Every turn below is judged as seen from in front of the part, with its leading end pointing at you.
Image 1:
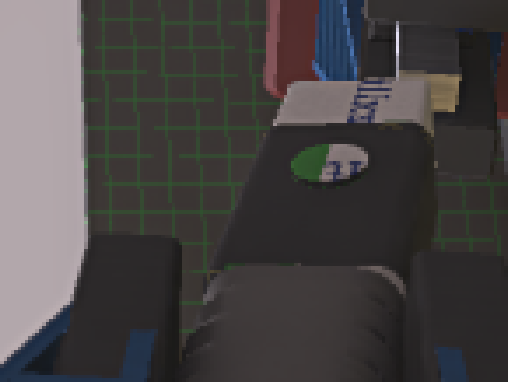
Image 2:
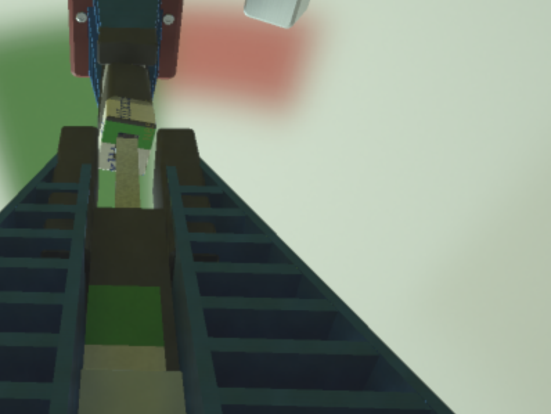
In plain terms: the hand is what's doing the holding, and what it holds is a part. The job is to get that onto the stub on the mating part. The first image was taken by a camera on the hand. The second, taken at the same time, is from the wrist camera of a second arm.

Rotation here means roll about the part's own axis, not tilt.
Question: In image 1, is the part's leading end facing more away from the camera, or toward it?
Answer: Away
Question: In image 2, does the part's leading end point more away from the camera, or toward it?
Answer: Toward
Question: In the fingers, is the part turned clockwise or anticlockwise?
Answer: Clockwise
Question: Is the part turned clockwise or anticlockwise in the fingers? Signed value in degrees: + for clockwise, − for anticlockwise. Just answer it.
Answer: 10
